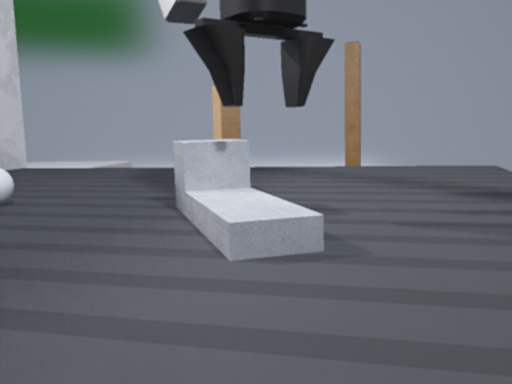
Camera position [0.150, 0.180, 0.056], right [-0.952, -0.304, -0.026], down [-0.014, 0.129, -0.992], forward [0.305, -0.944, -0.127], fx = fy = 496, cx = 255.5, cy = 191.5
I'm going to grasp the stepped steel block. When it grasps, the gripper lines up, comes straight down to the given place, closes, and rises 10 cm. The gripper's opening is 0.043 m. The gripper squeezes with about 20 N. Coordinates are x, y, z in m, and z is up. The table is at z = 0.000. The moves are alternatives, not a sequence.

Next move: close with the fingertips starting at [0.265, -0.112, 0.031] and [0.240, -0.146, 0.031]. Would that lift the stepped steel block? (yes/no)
no

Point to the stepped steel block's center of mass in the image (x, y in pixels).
[223, 192]

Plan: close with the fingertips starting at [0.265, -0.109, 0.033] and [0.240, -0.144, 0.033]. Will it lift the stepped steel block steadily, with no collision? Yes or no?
No
